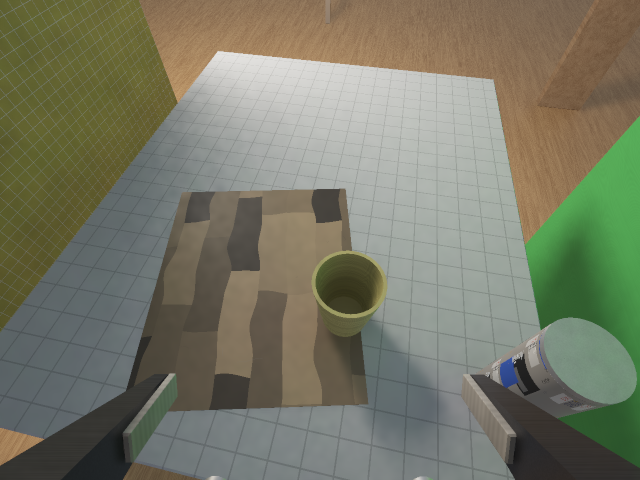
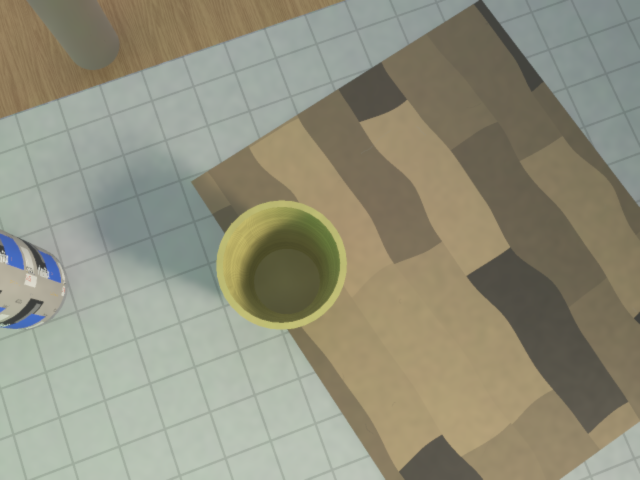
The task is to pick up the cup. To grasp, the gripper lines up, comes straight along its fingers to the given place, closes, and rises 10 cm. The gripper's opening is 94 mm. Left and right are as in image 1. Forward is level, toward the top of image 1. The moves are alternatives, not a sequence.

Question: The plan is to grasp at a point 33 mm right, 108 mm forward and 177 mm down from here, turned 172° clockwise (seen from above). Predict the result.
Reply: It's held firmly, and lifts cleanly.

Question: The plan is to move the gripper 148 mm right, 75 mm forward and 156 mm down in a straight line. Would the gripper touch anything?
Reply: Yes

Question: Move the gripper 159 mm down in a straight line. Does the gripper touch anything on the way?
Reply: No.

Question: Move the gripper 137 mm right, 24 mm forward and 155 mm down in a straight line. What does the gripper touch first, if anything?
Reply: The can
